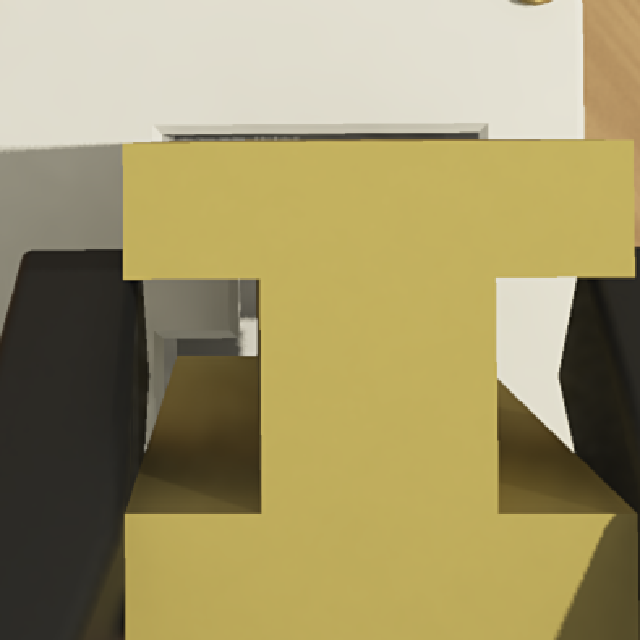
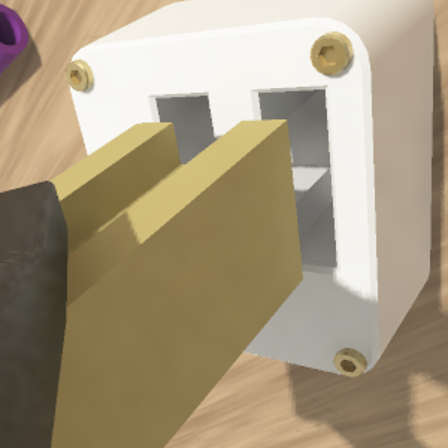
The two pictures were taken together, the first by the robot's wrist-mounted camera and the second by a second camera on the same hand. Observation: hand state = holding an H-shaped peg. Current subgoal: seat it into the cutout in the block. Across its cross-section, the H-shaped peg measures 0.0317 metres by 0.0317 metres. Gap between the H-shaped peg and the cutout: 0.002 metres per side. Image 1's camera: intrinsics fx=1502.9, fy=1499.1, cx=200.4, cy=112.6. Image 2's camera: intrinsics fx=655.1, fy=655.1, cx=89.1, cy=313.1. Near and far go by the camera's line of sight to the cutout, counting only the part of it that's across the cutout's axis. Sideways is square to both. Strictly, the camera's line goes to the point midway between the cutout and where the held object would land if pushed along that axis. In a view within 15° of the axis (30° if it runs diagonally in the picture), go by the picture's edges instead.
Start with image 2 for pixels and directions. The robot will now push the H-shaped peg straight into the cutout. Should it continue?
Yes. It's lined up and straight, so guide it straight in.
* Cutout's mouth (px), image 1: x=321, y=291
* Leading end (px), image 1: x=324, y=286
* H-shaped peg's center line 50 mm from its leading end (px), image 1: x=357, y=354
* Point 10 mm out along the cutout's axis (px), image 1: x=325, y=301
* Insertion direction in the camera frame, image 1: [0.03, 0.02, 1.00]
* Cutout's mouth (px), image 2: x=242, y=184
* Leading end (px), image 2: x=218, y=199
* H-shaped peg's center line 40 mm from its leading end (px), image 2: x=95, y=310
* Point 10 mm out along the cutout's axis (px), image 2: x=217, y=206
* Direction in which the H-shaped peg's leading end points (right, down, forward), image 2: [0.61, -0.54, 0.57]
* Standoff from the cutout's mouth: 7 mm
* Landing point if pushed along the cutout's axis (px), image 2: x=236, y=183
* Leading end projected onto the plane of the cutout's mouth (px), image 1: x=321, y=280
